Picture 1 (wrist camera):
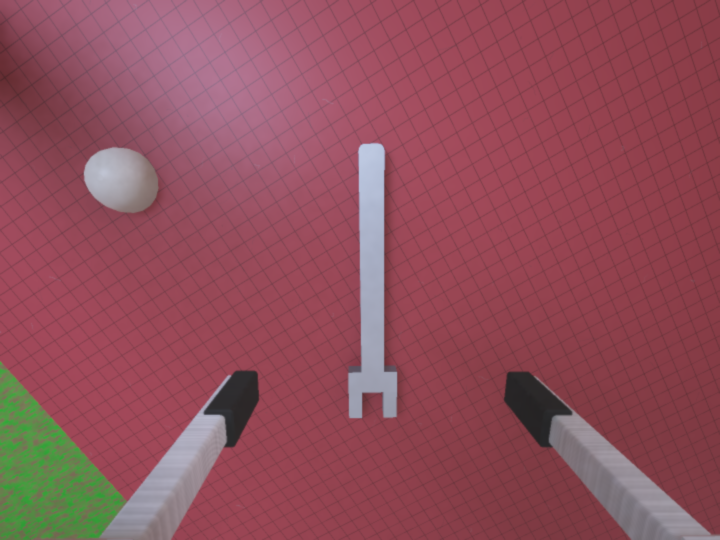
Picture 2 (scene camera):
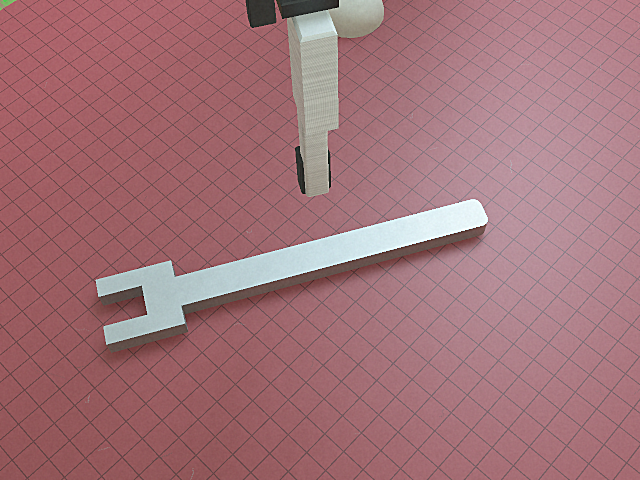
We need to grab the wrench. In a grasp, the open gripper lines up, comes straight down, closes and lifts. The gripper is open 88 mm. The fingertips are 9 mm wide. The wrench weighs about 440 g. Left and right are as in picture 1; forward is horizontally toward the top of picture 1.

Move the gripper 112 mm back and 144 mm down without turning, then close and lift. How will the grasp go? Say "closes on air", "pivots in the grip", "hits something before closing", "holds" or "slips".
pivots in the grip

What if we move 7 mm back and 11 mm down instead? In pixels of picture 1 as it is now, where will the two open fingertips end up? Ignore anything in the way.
(269, 384) and (489, 385)

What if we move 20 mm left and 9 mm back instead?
(203, 409) and (446, 409)

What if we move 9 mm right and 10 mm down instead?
(291, 370) and (515, 371)

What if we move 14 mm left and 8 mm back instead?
(220, 407) and (463, 407)
